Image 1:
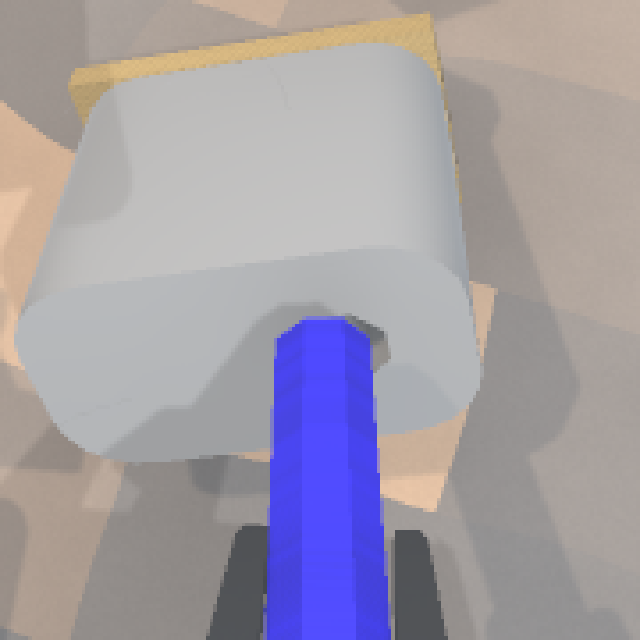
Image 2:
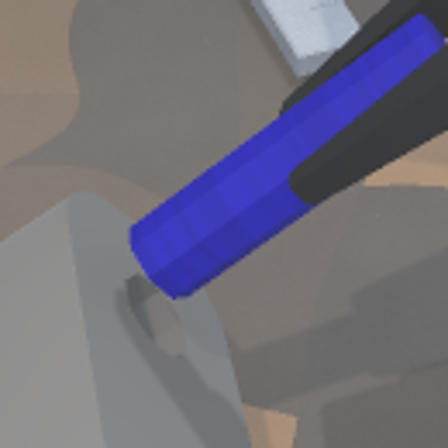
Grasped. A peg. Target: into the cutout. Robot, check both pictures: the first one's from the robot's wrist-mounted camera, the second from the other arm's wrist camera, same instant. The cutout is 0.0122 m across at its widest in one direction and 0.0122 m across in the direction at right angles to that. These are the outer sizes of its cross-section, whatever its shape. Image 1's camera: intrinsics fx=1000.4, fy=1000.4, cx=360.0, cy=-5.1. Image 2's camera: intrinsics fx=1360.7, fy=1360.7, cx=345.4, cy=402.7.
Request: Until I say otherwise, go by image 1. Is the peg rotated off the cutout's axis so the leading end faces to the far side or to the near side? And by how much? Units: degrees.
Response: far side, 2 degrees
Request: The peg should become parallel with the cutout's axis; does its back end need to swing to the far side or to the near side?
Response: far side
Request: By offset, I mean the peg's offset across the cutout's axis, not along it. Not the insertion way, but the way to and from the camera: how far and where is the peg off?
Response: 8.0 mm too close to the camera
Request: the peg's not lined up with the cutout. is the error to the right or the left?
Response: to the left
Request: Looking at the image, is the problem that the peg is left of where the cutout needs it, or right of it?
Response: It's left of it.
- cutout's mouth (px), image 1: (338, 350)
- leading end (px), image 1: (322, 352)
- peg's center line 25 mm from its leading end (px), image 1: (326, 571)
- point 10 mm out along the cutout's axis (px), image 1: (338, 422)
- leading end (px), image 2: (158, 263)
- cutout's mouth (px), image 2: (156, 315)
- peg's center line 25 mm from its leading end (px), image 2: (313, 150)
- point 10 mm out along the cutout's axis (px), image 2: (216, 278)
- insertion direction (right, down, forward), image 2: [-0.83, 0.46, 0.32]
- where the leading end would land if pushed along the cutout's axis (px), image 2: (117, 288)
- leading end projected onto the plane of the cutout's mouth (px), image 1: (323, 305)
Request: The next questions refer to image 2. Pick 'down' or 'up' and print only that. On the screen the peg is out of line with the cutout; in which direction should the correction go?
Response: down
